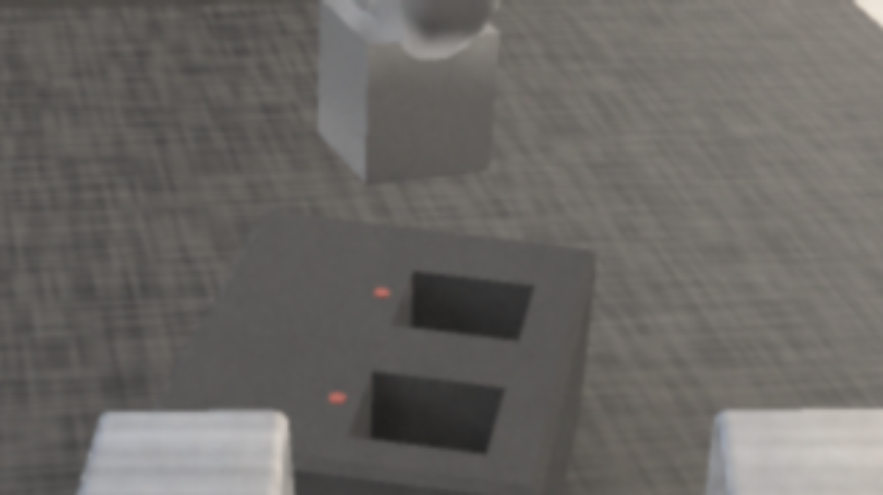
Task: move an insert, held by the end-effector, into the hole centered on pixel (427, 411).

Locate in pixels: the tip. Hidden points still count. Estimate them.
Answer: (402, 153)
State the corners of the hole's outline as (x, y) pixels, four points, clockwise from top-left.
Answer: (372, 370), (505, 387), (486, 454), (346, 436)
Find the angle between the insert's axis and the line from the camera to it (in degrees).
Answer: 68.1°
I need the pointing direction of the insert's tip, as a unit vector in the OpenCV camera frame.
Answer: [-0.06, 0.78, 0.62]
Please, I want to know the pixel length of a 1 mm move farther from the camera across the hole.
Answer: 4.0
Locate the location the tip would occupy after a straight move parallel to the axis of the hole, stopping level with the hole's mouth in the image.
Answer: (394, 360)
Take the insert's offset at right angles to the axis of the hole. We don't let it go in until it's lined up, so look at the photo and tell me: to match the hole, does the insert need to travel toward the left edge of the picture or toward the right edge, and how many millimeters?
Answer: Toward the right edge, 4.6 mm
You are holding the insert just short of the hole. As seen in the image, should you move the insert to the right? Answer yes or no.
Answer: Yes
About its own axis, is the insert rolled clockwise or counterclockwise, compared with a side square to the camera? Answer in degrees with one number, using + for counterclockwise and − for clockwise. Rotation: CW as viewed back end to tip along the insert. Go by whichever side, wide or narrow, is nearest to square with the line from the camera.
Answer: 22.6
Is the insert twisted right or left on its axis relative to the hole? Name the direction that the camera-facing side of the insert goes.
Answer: right
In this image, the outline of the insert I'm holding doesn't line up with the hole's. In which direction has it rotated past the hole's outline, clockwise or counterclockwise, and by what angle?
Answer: Counterclockwise, 31.8°.
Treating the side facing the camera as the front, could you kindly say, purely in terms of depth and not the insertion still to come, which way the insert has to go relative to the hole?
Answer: Toward the front
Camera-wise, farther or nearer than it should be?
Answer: Farther
